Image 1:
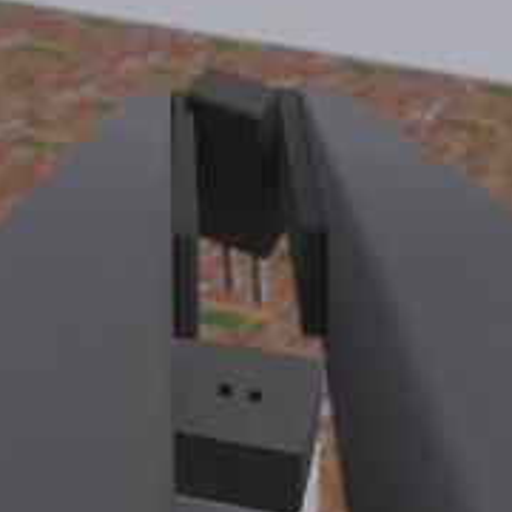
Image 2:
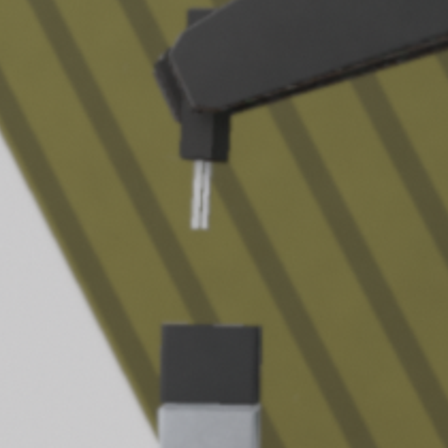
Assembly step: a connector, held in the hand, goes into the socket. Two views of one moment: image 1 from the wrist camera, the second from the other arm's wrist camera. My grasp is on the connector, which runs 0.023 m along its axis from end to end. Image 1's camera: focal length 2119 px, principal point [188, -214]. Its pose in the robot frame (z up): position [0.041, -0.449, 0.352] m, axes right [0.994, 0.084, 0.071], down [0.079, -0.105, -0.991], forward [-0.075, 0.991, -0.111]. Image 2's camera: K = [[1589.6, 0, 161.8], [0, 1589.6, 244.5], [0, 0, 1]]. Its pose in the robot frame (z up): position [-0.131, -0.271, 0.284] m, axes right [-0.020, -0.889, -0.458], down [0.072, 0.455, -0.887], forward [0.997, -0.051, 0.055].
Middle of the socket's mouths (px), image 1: [239, 392]
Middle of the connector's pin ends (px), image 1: [245, 295]
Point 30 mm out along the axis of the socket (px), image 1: [243, 125]
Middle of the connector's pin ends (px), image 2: [200, 228]
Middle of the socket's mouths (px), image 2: [213, 324]
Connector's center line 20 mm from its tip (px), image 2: [211, 38]
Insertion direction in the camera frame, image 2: [-0.02, 1.00, -0.04]
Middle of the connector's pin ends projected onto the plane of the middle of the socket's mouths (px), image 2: [198, 324]
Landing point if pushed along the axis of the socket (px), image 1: [244, 378]
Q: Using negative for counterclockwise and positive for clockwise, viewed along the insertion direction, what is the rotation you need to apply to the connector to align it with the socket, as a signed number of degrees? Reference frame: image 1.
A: -15°
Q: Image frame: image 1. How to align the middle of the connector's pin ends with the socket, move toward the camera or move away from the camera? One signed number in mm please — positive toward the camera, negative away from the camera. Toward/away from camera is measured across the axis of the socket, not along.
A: +1.5
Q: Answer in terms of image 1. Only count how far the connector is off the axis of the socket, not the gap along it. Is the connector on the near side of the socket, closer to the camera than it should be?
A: No
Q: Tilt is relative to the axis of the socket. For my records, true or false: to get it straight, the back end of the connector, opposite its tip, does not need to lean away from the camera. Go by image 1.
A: False
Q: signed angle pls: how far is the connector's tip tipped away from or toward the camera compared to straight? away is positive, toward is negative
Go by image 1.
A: +2°
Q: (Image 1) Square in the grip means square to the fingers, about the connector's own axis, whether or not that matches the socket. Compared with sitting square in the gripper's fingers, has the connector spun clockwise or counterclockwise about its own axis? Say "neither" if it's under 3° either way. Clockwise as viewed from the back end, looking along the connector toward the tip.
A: Clockwise
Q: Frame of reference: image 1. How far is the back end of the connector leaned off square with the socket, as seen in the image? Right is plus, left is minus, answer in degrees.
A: -3°
